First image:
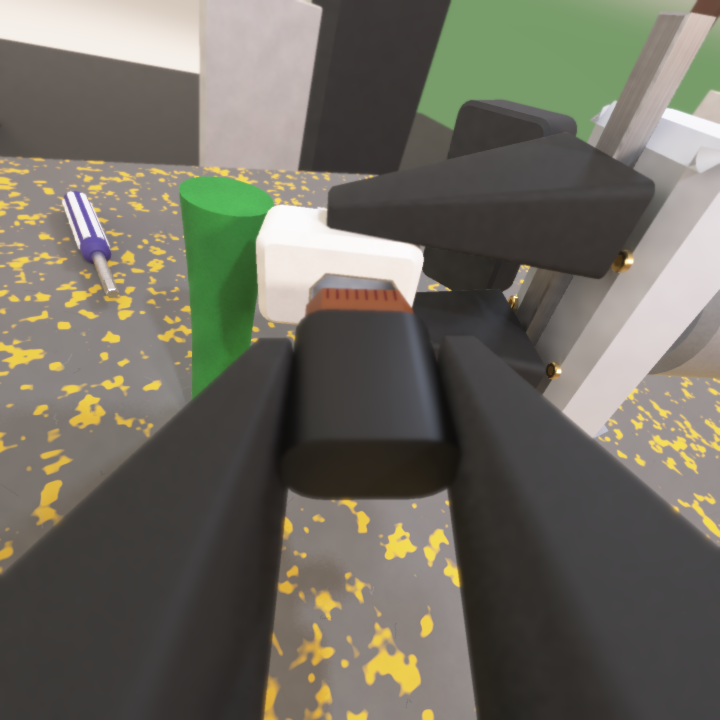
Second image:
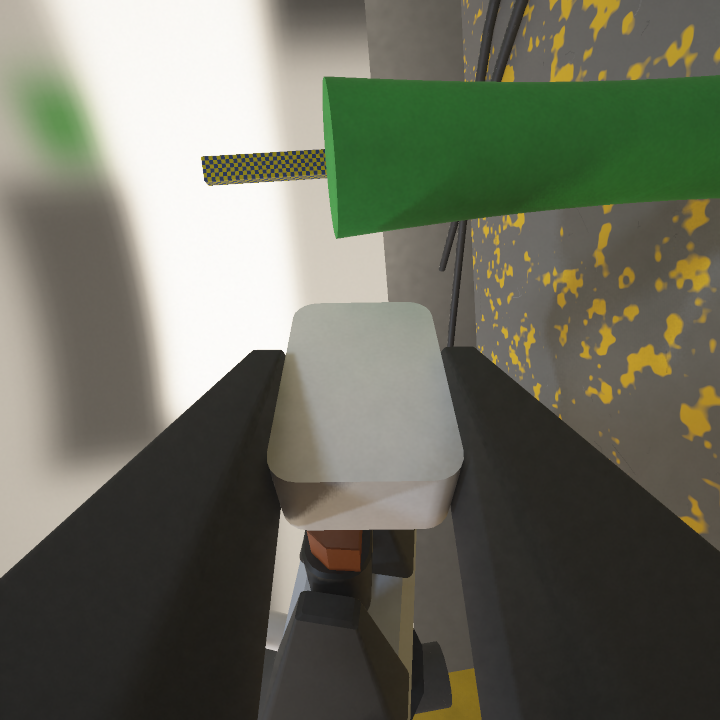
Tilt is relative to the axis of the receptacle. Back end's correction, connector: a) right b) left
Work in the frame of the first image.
b
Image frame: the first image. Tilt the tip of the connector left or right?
Right
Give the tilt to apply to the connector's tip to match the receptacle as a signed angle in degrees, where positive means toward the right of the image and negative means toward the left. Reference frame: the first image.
+2°
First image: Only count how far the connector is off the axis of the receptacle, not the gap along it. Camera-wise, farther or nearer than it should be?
Nearer
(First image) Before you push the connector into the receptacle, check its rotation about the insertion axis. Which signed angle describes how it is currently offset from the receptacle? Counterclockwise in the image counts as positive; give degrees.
+3°
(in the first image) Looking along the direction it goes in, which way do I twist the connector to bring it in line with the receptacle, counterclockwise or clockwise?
Twist it 3° clockwise.
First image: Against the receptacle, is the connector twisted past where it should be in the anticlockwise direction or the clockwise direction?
anticlockwise
